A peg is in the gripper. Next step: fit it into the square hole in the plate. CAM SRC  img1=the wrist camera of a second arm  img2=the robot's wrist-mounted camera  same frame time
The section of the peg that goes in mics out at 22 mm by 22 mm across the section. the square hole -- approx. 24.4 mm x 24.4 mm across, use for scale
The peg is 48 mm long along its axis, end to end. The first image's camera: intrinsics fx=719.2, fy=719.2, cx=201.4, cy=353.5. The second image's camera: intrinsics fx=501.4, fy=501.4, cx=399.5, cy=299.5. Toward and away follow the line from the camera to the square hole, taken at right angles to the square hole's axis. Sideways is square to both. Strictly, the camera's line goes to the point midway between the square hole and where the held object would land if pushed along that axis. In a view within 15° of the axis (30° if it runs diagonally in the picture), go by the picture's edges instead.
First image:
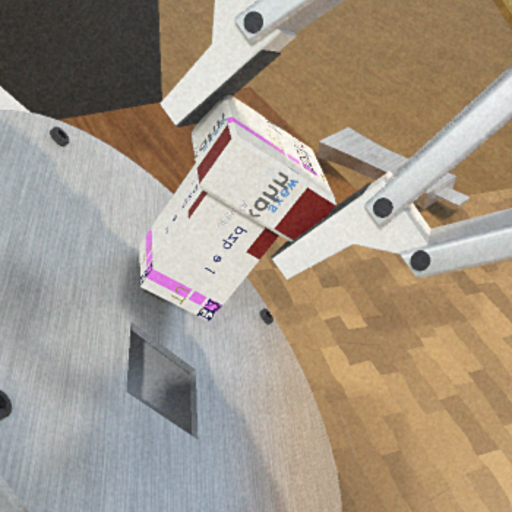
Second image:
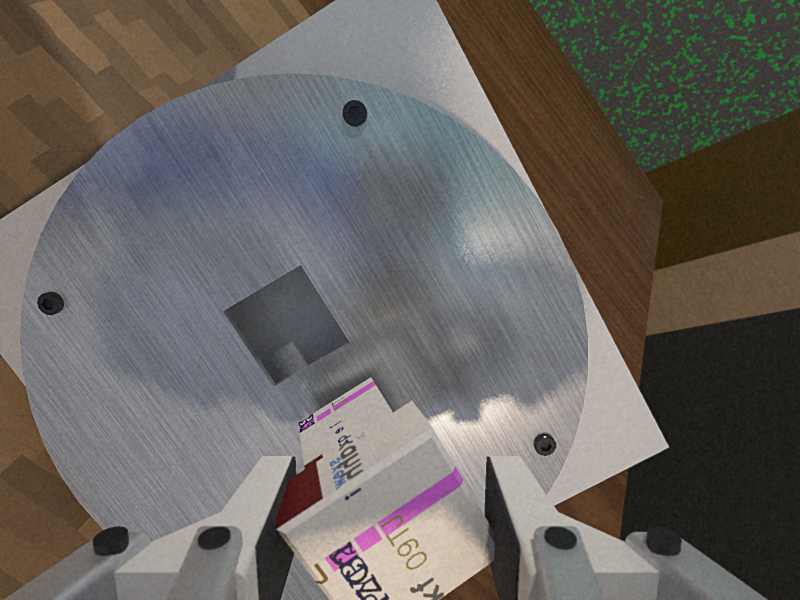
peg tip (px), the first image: (173, 281)
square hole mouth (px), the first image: (163, 379)
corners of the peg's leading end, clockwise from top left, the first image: (139, 243), (203, 277), (209, 321), (140, 286)
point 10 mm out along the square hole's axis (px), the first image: (193, 360)
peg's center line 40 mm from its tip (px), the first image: (259, 167)
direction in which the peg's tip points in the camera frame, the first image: [-0.56, 0.67, 0.49]
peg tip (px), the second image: (355, 432)
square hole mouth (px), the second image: (286, 327)
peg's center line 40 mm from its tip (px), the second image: (390, 519)
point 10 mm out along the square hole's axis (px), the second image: (277, 337)
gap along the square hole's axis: 5.3 mm
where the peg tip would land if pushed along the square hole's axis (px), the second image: (357, 423)
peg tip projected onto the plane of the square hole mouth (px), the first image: (160, 292)
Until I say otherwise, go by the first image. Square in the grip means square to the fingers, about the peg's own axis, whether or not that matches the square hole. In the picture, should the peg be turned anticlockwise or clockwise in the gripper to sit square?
clockwise
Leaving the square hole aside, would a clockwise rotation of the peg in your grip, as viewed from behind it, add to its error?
No
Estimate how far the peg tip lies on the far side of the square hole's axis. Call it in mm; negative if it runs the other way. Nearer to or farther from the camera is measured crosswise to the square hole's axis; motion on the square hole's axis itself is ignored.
26.6
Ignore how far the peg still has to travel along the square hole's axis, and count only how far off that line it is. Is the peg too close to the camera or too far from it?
Too far
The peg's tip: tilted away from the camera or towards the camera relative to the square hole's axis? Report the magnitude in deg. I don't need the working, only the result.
away, 2.3°
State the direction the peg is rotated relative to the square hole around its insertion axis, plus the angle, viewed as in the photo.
clockwise, 1.5°
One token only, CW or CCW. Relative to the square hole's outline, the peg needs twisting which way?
CCW
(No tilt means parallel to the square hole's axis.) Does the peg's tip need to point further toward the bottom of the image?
No
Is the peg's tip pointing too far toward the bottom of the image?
Yes
